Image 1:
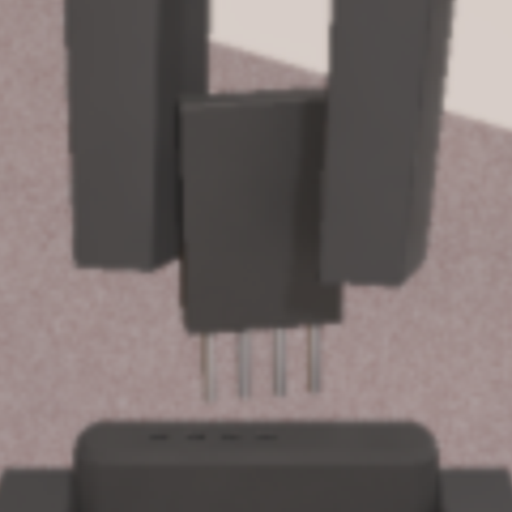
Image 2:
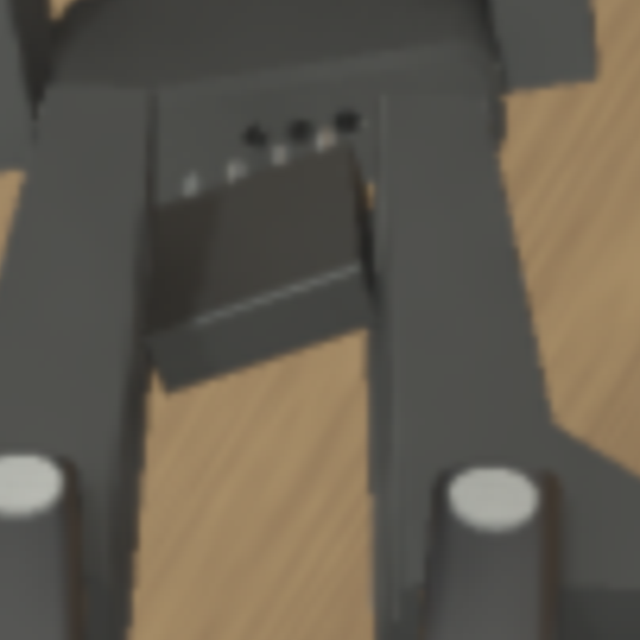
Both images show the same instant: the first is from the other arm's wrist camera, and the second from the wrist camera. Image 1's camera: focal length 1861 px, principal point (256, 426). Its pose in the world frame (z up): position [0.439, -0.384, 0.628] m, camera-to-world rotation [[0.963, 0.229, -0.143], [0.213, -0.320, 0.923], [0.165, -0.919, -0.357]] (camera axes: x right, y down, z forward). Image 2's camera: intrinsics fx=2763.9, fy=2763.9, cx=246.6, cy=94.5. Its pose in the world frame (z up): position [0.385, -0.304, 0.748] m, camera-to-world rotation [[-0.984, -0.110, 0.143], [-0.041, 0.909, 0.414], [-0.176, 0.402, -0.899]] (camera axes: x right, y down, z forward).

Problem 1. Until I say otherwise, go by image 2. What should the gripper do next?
Tilt the grasped pin connector's back end 2.6 deg to the far side, pivoting on its leading end. Twist it 10.6 deg clockwise, as seen from its back end. Shift the grasped pin connector 4.8 mm right and 0.8 mm to the near side. Then push it straight in.
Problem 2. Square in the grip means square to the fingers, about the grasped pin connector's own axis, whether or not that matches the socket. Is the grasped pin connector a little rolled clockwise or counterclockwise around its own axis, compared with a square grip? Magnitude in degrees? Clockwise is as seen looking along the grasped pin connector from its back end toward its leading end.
counterclockwise, 21.8 deg
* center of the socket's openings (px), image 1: (212, 435)
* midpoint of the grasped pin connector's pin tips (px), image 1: (262, 395)
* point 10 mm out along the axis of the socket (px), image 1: (212, 339)
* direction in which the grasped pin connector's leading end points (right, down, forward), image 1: [0.02, 0.92, 0.39]
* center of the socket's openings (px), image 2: (324, 127)
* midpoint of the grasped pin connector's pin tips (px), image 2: (260, 160)
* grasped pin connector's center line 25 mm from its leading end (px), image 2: (261, 301)
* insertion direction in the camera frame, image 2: [0.01, -0.39, 0.92]
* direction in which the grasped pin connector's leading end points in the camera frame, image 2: [0.00, -0.35, 0.94]
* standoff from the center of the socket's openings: 4.2 mm
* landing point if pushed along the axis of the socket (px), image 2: (260, 137)
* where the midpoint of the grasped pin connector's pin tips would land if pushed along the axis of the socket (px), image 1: (262, 435)
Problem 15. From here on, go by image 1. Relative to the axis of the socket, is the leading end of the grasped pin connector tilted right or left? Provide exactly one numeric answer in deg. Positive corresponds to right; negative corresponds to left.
1.0
